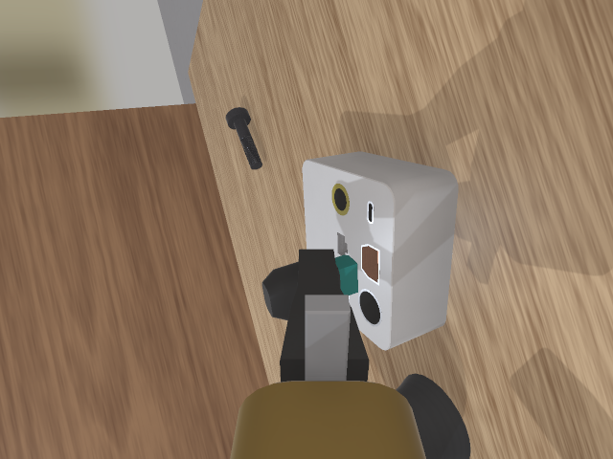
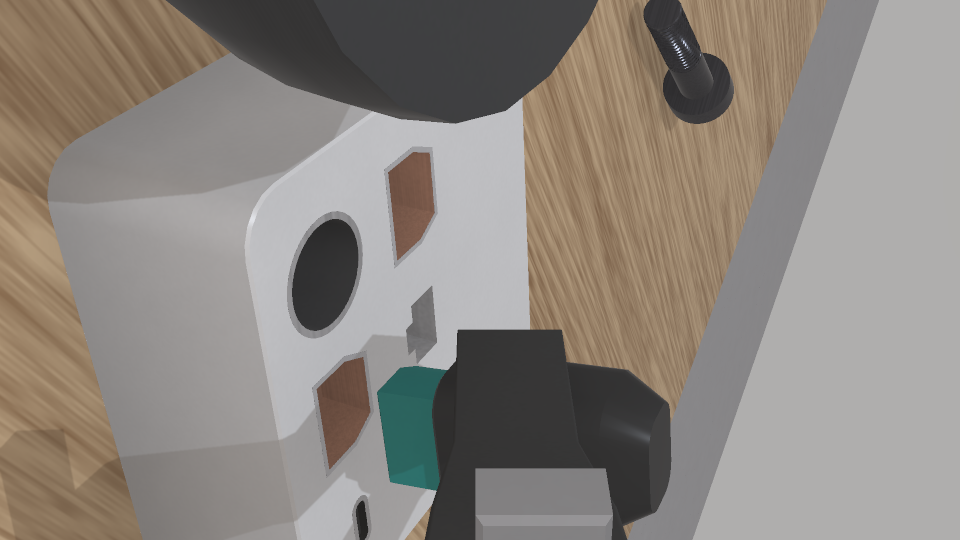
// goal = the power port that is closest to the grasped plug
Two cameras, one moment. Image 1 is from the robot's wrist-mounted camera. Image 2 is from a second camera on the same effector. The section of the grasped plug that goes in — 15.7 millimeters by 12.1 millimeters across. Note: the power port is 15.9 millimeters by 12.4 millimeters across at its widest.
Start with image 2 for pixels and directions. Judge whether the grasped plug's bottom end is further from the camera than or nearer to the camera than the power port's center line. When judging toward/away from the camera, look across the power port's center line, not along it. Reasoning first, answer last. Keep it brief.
Image 2: leading end at (401, 416), power port at (345, 407)
Image 1: leading end at (351, 271), power port at (370, 262)
Let g be the gap along the axis, d the offset away from image 2's camera, and s the offset downward in image 2
s ≈ -1.2 mm
In image 2 it looks 8.4 mm out along the axis: 0.87 g + 0.49 d = 8.4
In image 1 it looks 1.2 mm across the axis (down is positive): -0.97 d - 0.23 s = 1.2
Solving: g = 10.2 mm, d = -1.0 mm
So: Nearer
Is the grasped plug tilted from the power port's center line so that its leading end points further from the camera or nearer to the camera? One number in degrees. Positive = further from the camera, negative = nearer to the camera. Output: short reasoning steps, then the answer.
Leading end at (401, 416)
30 mm back along its center line: (589, 446)
If it were straight, that would be at (583, 473)
The difference has a component of 0.3 px further from the camera
At about 2.17 px/mm, that's 0.3 / 2.17 = 0.1 mm
Its tail end leans asin(0.1 / 30) = 0° that way
So: 0
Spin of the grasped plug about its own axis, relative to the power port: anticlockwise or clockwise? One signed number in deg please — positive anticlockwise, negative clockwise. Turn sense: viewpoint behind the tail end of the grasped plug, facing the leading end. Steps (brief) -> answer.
Across its leading end, its midline runs from (395, 371) to (407, 460)
Matched to the power port, that would run from (392, 374) to (409, 456)
So it's rolled about 6° clockwise
So: -6
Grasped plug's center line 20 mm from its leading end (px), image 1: (311, 284)
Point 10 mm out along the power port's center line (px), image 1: (351, 268)
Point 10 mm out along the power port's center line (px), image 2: (400, 424)
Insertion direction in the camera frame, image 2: [-0.88, -0.21, 0.42]
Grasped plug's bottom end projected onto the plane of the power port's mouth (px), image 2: (344, 398)
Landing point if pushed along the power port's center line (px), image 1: (369, 265)
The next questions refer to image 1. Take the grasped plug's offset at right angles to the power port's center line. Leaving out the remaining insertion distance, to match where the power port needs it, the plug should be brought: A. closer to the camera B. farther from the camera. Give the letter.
A
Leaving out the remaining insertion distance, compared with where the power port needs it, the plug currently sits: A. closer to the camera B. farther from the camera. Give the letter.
B
